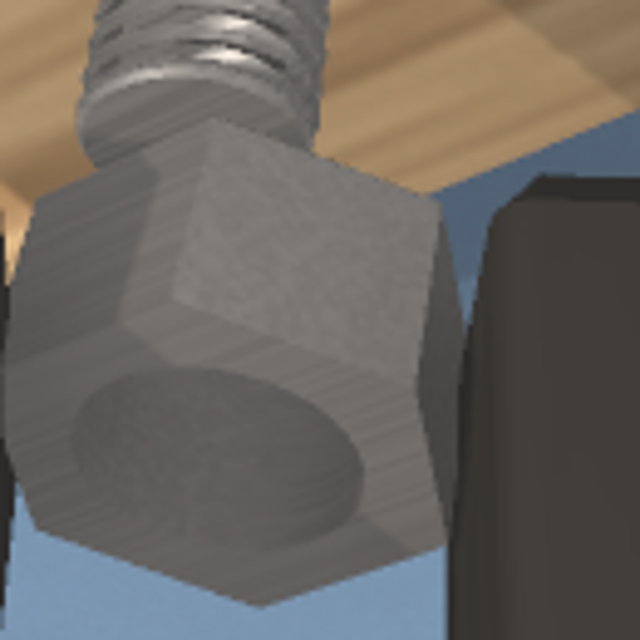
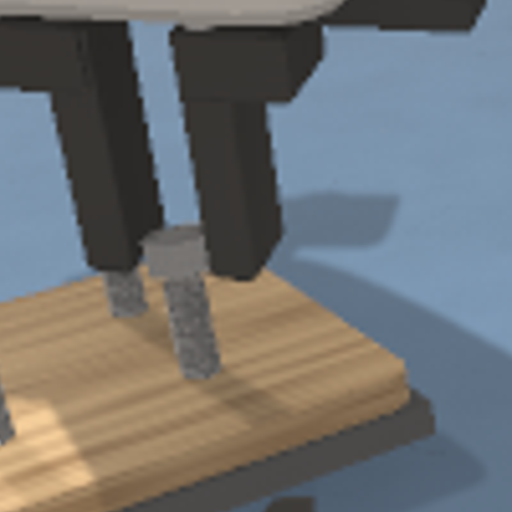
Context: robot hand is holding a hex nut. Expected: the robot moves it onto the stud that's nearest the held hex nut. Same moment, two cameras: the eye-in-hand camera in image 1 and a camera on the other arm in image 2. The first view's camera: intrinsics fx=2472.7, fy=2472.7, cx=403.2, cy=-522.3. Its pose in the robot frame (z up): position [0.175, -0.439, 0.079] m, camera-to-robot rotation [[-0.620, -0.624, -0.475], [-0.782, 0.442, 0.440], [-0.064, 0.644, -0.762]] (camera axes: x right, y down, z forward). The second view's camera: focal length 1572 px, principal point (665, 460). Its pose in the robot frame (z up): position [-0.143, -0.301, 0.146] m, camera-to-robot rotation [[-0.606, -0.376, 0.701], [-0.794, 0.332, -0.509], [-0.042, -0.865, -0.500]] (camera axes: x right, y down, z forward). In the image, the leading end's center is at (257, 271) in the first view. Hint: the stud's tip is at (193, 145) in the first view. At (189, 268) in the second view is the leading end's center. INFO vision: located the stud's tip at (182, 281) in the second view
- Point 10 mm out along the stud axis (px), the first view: (149, 438)
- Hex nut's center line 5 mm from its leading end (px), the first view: (228, 409)
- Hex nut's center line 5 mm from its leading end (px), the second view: (182, 242)
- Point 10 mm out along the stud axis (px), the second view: (172, 231)
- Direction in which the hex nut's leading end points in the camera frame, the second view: [0.10, 0.91, 0.40]
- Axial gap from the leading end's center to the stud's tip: 3.3 mm
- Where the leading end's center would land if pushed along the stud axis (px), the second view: (192, 285)
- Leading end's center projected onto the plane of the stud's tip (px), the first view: (268, 182)

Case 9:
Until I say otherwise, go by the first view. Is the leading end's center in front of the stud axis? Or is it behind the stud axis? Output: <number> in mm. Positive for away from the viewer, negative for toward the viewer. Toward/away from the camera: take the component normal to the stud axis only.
+1.5

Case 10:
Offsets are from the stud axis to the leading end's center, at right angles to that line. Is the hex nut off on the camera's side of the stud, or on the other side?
the other side

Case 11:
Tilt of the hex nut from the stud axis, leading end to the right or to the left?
Right

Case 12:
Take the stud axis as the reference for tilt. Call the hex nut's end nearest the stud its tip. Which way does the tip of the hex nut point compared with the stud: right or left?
Right

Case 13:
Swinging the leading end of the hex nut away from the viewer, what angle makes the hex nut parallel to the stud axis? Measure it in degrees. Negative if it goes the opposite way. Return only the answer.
-5.5

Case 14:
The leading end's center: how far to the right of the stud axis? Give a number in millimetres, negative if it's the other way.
+2.6

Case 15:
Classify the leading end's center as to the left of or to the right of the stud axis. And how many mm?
Right, 2.6 mm

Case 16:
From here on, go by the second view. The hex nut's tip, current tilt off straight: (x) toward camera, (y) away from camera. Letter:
x

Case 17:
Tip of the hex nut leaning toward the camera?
Yes
